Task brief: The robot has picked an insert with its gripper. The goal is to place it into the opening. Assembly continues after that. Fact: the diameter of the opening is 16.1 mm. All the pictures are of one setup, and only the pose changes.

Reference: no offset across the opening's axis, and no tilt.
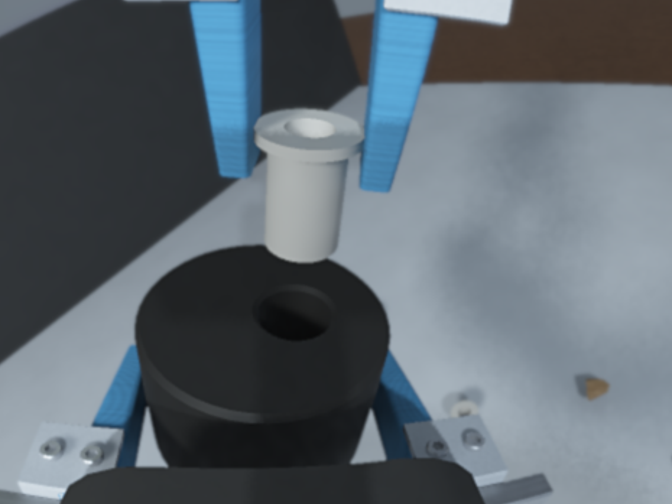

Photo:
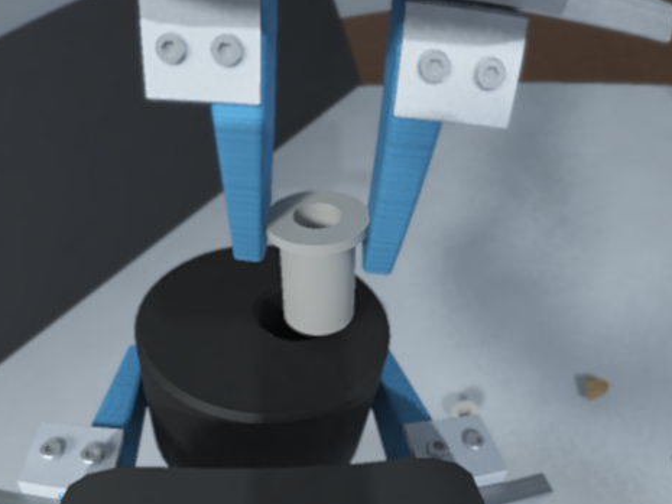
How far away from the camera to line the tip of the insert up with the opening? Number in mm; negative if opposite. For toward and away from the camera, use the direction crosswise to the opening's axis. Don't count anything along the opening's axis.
2.1
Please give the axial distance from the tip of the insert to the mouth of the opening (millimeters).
2.7
